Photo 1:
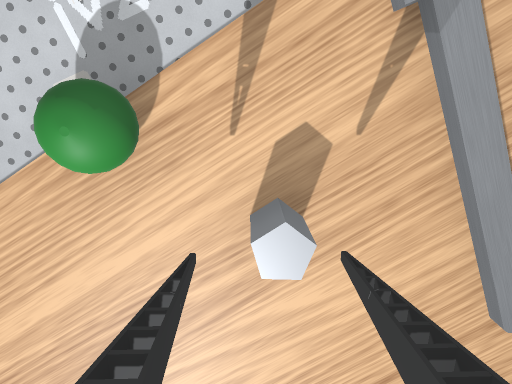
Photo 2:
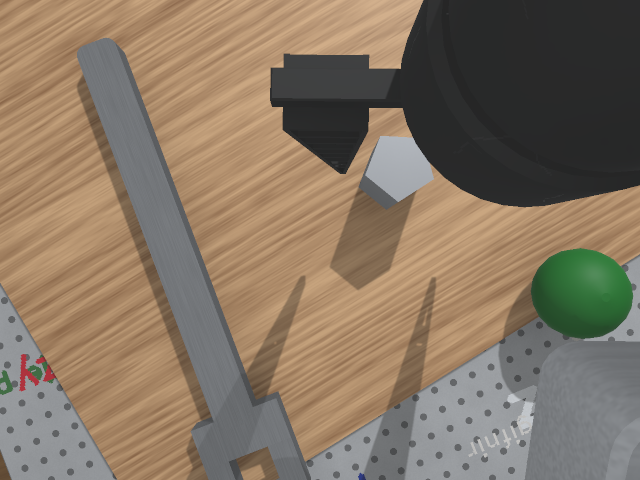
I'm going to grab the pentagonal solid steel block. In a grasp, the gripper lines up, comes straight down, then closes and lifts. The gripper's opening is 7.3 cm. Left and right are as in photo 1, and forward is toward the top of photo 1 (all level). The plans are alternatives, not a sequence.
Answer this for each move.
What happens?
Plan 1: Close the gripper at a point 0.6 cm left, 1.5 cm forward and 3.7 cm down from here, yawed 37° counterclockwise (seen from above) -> The fingers miss it, and close on air.
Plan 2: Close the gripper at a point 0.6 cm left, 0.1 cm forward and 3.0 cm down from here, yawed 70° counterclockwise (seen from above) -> It slips out as the fingers close.
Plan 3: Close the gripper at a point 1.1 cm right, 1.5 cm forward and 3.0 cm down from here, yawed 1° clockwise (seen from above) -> It slips out as the fingers close.
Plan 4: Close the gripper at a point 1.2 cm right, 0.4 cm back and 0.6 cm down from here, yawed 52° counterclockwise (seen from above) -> The fingers miss it, and close on air.
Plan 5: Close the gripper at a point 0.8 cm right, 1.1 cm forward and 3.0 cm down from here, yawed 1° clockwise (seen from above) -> A finger catches its edge, and pushes it aside.
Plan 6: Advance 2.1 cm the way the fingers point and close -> It's held firmly, and lifts cleanly.
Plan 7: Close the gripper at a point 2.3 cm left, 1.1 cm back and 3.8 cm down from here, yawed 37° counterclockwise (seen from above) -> A finger hits the pentagonal solid steel block on the way in.
